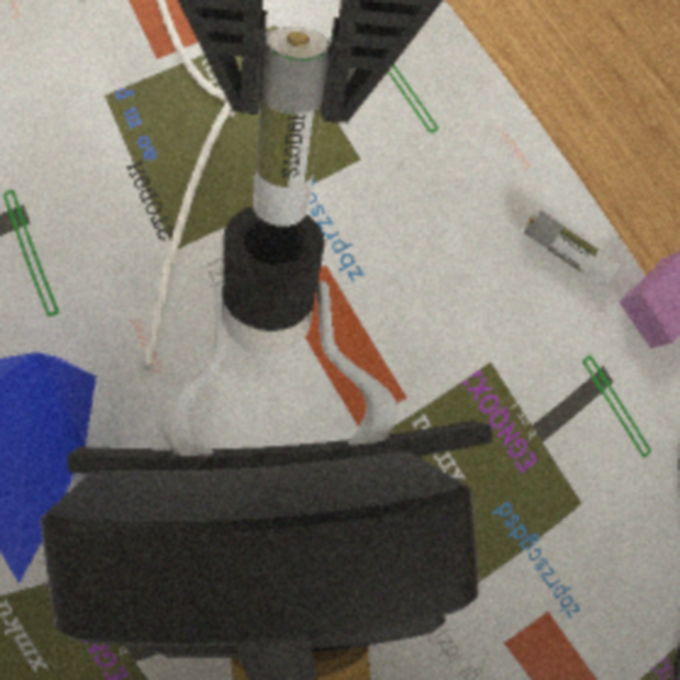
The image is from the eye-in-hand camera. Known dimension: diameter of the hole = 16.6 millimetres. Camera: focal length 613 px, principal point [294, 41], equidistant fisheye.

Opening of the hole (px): [274, 238]
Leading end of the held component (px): [280, 206]
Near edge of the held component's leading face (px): [278, 226]
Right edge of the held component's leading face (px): [307, 209]
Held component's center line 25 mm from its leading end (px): [288, 132]
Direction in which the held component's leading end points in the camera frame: [-0.09, 0.86, 0.50]
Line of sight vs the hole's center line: 42°
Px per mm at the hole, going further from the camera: 2.7
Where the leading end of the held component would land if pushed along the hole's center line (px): [277, 237]
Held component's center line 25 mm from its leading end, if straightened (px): [288, 132]
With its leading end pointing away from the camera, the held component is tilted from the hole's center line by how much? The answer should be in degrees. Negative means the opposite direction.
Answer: 0
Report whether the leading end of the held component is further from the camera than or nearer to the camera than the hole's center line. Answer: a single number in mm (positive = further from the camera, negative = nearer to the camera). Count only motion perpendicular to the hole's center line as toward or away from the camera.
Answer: 0.5
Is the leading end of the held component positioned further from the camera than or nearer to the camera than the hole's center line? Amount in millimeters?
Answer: 0.5 mm further
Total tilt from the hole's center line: 0°
